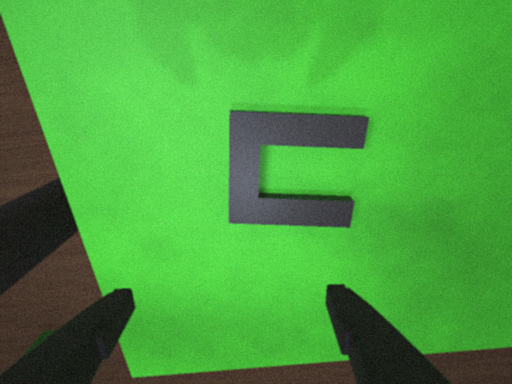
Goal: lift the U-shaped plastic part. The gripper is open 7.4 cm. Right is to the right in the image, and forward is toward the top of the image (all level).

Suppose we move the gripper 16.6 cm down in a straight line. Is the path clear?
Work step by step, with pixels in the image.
Path of the gripper's tip: [229, 296] to [244, 172]
Height above the table: 18.6 cm to 2.0 cm
Nothing is in the way.
Answer: Yes.
